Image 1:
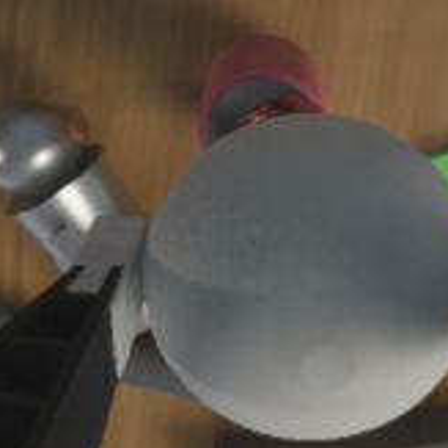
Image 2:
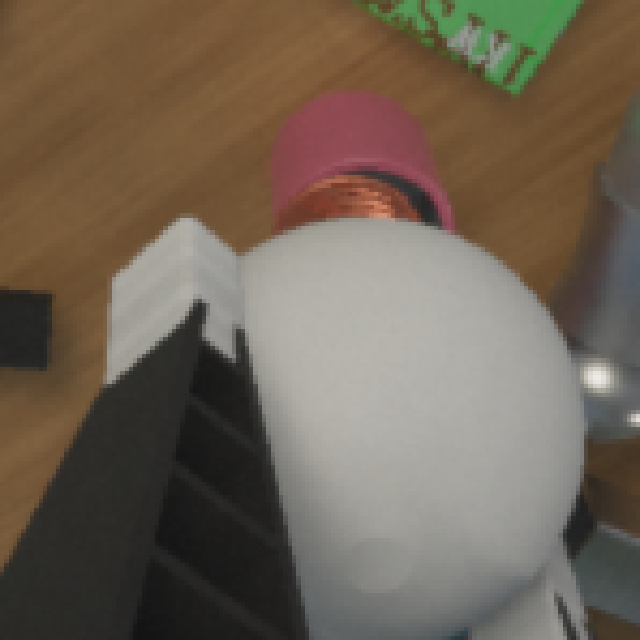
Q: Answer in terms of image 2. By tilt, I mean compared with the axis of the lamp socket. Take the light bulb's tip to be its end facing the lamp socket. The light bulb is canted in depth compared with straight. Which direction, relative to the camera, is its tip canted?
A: Away from the camera
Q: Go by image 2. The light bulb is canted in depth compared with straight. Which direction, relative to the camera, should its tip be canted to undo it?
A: Toward the camera
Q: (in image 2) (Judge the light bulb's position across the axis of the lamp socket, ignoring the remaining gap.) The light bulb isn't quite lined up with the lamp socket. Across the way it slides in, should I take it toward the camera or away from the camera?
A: away
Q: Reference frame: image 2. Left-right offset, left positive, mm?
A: 2.8 mm
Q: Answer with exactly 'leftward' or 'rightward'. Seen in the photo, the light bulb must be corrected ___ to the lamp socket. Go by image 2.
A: rightward
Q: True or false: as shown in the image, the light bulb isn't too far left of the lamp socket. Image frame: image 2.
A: False
